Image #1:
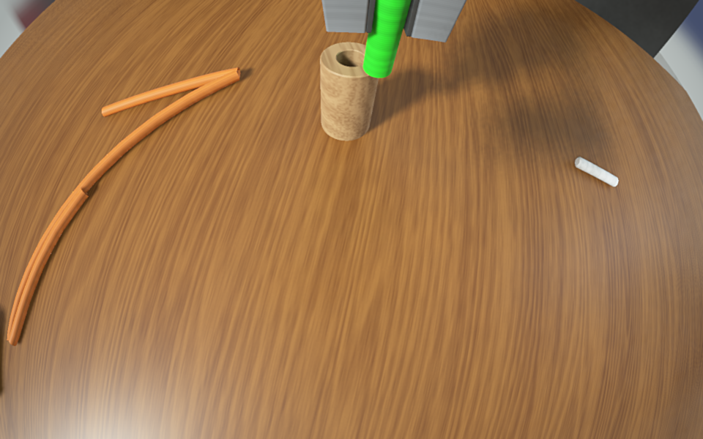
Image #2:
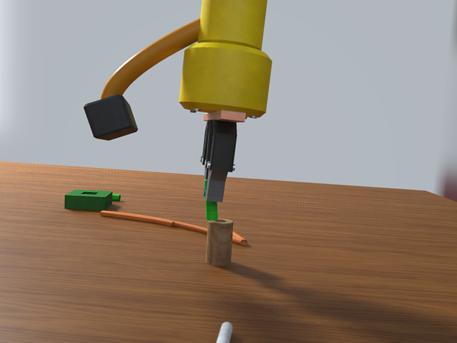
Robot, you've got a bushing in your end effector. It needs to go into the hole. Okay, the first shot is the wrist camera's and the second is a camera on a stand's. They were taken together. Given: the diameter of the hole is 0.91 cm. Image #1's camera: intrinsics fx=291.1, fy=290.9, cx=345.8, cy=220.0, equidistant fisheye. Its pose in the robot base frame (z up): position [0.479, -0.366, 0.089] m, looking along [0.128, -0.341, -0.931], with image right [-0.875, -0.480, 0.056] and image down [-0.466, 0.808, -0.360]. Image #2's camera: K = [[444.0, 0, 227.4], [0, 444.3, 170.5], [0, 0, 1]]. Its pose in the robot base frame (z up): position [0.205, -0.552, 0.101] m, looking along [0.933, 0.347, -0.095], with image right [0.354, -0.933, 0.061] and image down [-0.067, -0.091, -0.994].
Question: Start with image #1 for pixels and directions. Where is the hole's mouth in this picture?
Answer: (351, 57)
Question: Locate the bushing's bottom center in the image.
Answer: (377, 67)
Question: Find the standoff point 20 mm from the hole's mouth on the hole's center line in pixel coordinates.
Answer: (356, 2)
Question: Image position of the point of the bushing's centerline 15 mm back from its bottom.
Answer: (385, 28)
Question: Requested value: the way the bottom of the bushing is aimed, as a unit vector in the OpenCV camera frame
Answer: [-0.06, 0.26, 0.96]
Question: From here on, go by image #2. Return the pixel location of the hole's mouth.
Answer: (220, 220)
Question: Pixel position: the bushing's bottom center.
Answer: (212, 219)
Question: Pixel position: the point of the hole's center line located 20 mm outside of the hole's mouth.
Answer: (222, 194)
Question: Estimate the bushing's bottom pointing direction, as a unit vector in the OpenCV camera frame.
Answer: [0.04, 0.99, 0.11]
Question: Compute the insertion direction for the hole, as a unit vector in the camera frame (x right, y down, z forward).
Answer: [-0.06, 0.99, 0.09]
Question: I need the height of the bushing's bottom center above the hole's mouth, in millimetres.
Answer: 2.4
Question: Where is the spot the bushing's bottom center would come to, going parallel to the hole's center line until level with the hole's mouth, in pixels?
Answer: (211, 222)
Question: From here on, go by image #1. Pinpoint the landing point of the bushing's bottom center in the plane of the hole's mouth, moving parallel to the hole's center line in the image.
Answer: (376, 73)
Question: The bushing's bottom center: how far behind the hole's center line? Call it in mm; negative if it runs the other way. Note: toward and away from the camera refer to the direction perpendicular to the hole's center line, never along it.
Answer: -6.5
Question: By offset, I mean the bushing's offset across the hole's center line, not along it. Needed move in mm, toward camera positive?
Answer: -6.5 mm
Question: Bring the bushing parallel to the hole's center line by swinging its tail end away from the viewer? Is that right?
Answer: yes
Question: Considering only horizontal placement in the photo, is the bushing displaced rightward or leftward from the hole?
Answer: It's displaced rightward.
